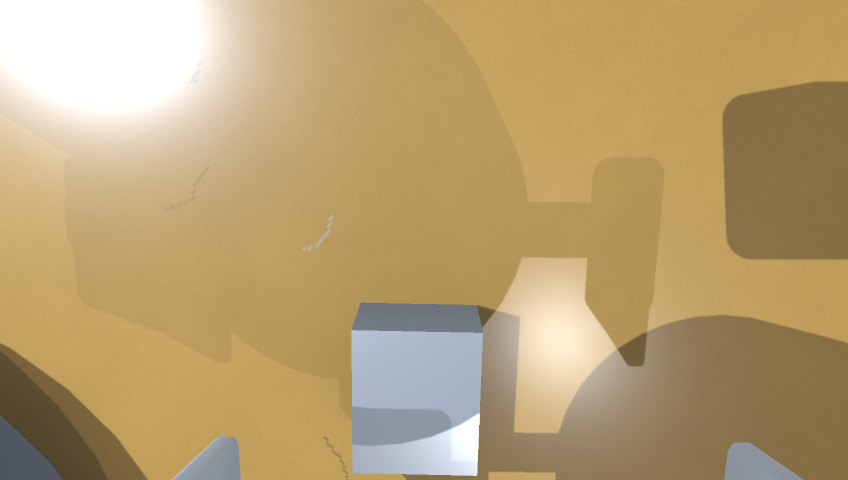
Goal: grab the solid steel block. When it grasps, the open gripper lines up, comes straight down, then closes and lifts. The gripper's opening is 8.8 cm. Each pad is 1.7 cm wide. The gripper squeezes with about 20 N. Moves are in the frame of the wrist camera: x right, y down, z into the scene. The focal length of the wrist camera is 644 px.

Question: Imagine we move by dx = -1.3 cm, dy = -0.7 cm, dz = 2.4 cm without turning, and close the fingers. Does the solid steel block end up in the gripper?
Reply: Yes.

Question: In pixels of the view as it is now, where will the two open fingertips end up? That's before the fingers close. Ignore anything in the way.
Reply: (213, 406) and (614, 410)
